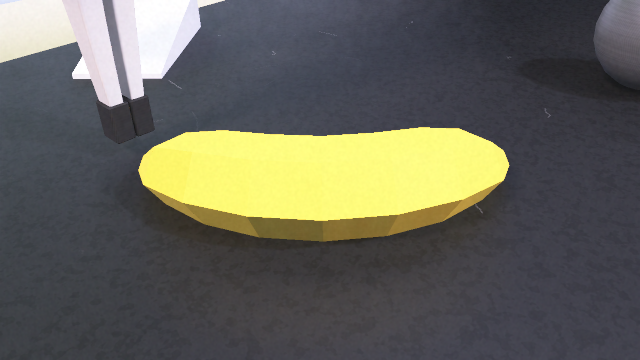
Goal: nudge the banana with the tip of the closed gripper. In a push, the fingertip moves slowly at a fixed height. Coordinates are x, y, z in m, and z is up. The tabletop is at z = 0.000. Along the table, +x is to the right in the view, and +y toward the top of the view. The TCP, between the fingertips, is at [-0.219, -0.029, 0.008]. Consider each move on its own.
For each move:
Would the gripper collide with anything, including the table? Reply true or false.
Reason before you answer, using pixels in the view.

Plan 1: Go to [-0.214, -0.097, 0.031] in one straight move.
Path of the gripper's tip: [130, 132] to [59, 165]
Height above the table: 0.008 m to 0.031 m
Nothing is in the way.
Answer: false

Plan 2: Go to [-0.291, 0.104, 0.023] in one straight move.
Path of the gripper's tip: [130, 132] to [75, 16]
Height above the table: 0.008 m to 0.023 m
Nothing is in the way.
Answer: false
